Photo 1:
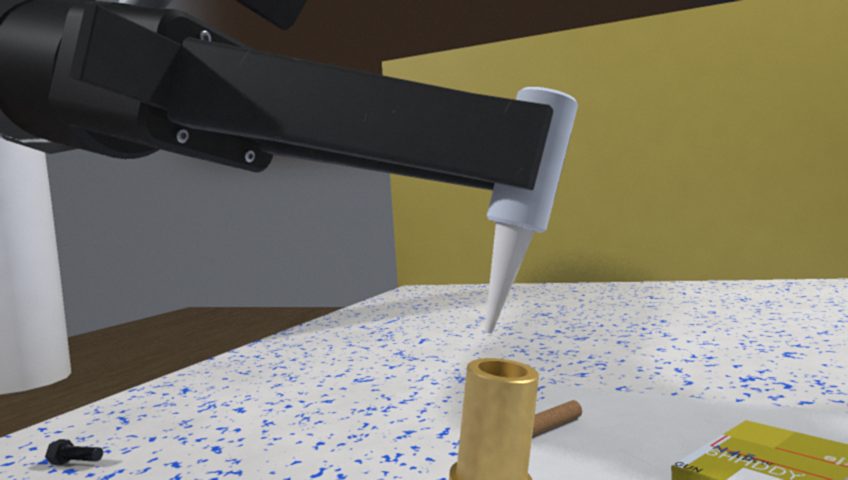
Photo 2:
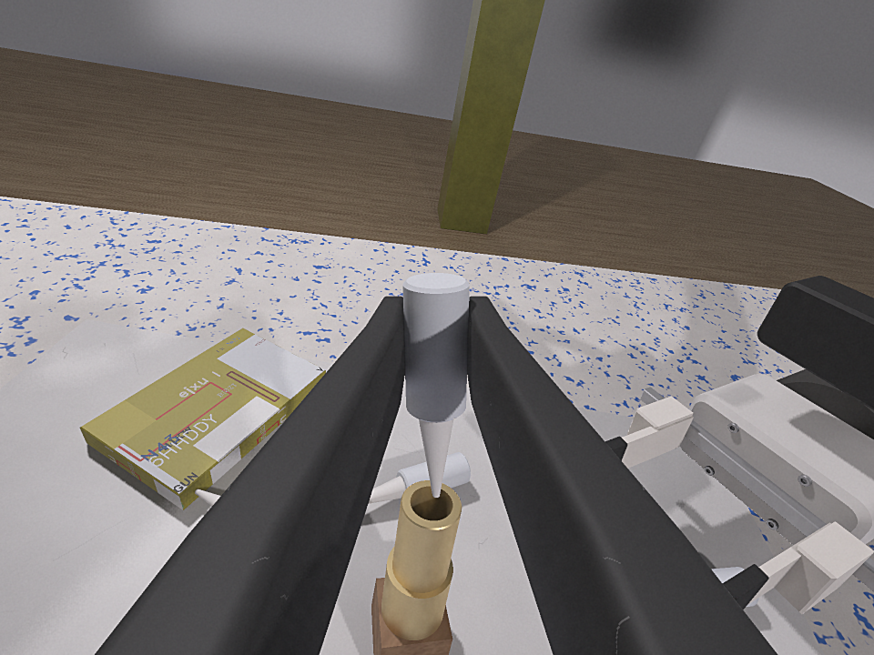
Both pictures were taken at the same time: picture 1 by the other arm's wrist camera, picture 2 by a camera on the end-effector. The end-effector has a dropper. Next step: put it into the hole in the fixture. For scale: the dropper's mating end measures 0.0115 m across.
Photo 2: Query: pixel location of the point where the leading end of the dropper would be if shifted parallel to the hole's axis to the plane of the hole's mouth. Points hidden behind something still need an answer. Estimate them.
(432, 516)
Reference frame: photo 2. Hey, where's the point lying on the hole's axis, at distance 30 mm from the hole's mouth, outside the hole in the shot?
(444, 434)
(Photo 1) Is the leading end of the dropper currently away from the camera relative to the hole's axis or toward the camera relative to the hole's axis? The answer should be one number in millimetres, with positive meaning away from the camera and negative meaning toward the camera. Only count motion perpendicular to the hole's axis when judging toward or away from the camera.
1.5
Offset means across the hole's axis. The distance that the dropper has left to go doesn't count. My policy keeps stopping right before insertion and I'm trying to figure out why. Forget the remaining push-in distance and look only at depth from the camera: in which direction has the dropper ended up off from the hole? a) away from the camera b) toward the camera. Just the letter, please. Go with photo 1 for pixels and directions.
a
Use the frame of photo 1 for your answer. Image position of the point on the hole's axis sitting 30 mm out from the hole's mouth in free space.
(514, 267)
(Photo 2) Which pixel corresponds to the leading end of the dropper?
(436, 495)
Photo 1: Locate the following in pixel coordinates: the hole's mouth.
(503, 368)
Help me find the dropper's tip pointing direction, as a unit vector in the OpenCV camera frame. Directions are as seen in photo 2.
[0.00, 0.93, 0.36]
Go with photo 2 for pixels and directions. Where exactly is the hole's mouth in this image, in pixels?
(431, 502)
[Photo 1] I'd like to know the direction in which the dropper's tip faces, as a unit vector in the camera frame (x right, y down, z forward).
[-0.24, 0.97, 0.03]
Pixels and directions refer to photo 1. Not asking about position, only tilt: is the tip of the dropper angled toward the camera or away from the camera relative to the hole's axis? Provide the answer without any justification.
Toward
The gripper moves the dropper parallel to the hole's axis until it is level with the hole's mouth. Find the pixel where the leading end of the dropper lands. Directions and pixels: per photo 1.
(485, 365)
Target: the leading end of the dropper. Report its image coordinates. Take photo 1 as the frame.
(488, 332)
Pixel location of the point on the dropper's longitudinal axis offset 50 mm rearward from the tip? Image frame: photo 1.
(530, 166)
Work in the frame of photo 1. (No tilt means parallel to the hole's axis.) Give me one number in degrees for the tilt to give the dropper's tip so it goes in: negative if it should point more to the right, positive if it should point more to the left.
-8°
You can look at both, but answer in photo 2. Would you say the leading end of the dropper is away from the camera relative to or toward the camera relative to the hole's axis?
Toward
